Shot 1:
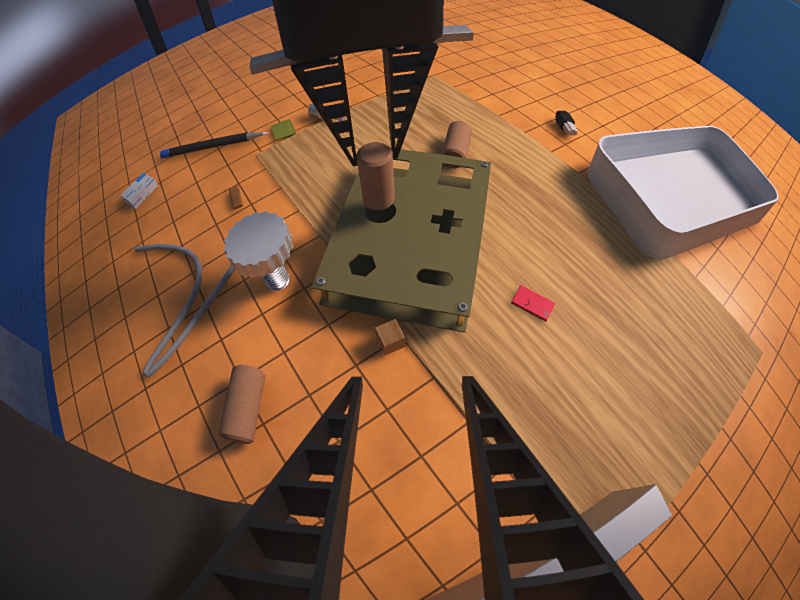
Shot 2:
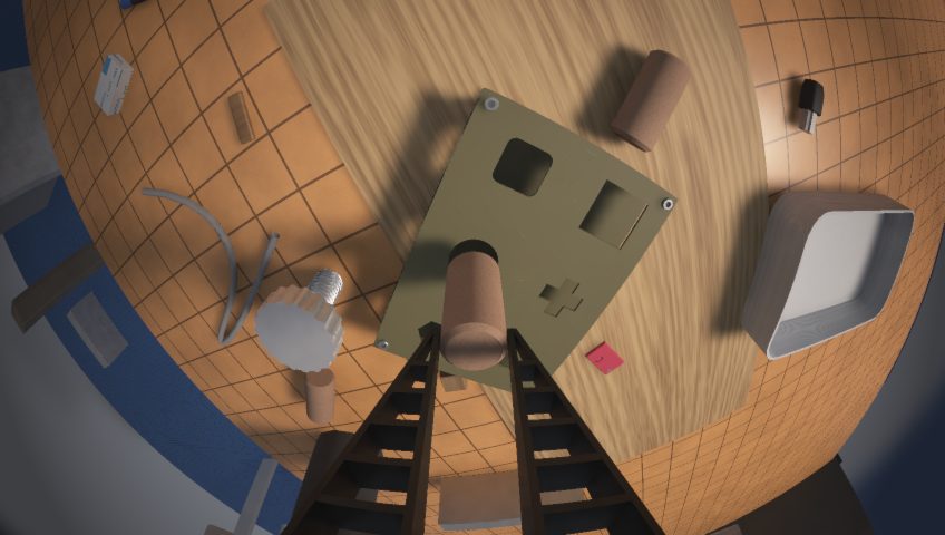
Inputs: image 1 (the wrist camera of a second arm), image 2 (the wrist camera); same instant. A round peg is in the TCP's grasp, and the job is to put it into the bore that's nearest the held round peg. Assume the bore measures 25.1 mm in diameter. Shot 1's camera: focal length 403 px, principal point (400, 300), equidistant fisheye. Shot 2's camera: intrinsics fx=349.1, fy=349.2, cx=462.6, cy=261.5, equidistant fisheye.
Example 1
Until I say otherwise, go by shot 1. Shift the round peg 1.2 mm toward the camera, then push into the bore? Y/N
No. Tilt the round peg's back end 4° away from the camera, pivoting on its tip. Then make that move, and guide it straight in.
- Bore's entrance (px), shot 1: (380, 211)
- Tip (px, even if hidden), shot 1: (378, 199)
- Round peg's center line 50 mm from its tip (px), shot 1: (374, 152)
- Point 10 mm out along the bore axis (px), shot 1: (379, 202)
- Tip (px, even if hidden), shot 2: (473, 271)
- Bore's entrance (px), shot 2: (473, 262)
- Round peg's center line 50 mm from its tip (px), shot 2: (473, 350)
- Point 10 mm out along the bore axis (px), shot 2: (473, 271)
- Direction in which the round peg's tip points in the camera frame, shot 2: [0.02, -0.53, 0.85]
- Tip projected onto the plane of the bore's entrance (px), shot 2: (473, 259)
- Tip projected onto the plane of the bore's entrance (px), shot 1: (380, 209)
